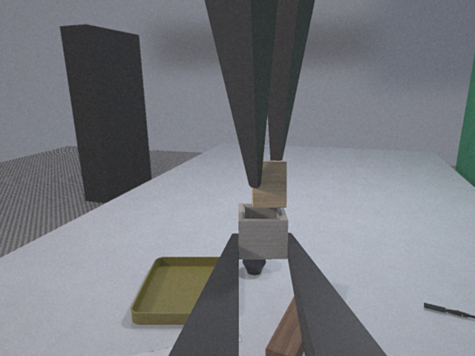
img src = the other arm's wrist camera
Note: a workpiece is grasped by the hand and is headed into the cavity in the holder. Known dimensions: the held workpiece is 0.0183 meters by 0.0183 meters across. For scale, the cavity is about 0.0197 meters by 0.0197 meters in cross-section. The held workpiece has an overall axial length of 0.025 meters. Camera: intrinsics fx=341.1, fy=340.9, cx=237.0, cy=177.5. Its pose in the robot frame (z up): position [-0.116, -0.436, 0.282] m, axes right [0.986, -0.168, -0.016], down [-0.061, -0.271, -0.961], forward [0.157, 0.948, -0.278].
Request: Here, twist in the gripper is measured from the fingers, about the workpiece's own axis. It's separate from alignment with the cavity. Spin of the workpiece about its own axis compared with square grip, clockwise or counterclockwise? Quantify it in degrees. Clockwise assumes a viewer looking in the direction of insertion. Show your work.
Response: Across its bottom, its midline runs from (252, 205) to (284, 205)
Square in the fingers, that would run from (254, 204) to (283, 206)
So it's rolled about 32° counterclockwise
Final answer: Counterclockwise, 32 deg
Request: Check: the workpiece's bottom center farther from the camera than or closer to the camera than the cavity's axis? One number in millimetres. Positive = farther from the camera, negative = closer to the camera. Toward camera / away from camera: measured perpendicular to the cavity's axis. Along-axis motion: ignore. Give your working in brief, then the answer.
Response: Bottom at (268, 205), cavity at (261, 210)
Gap along the axis ≈ 4.5 mm
Pushed straight in, it lands at (268, 212)
Its miss has a component of 1.5 px closer to the camera
Scale that way ≈ 0.65 px/mm
Offset = 1.5 / 0.65 = 2.3 mm
Final answer: -2.3
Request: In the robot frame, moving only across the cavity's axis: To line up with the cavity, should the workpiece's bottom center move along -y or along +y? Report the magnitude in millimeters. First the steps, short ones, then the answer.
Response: Move right ≈ -3.7 mm, along [0.97, -0.25, 0.00]
Move farther from the camera ≈ 2.3 mm, along [0.25, 0.97, 0.00]
y: -3.7 × -0.25 + 2.3 × 0.97 = 3.2 mm
Final answer: +y, 3.2 mm
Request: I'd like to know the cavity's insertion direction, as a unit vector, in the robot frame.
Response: [0.00, 0.00, -1.00]
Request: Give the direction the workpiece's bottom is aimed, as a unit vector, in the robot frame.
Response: [-0.04, -0.20, -0.98]
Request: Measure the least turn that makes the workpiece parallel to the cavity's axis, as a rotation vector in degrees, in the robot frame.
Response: [12, -3, 0]
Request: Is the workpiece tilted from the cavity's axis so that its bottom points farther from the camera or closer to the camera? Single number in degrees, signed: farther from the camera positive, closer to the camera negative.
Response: -12
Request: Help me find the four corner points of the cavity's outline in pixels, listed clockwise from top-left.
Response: (244, 205), (276, 204), (280, 217), (245, 217)
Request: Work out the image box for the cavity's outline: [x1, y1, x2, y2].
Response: [244, 204, 280, 217]
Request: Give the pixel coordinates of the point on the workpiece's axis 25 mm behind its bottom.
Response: (268, 161)
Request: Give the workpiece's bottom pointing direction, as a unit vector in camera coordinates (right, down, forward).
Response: [0.01, 1.00, 0.08]
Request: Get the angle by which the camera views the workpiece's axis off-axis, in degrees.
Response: 81 deg
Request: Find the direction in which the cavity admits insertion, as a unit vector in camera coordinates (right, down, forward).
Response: [0.02, 0.96, 0.28]
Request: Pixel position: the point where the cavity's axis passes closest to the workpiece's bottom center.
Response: (261, 203)
